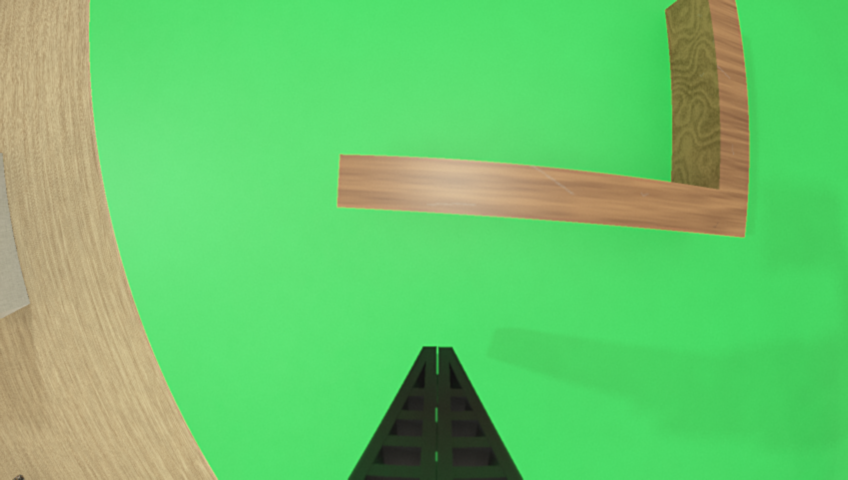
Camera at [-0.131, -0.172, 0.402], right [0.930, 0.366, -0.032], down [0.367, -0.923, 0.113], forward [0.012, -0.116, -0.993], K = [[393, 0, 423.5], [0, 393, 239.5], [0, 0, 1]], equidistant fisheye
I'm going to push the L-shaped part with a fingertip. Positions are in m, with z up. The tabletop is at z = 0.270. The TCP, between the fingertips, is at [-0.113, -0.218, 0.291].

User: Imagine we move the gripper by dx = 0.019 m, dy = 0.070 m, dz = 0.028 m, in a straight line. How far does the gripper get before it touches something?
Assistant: All the way

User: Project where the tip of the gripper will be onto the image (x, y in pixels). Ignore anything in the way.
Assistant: [628, 161]

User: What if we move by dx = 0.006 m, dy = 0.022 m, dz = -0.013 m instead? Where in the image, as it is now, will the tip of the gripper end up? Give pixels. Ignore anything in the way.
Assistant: [480, 294]

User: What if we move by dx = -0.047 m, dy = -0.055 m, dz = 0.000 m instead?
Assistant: [258, 434]
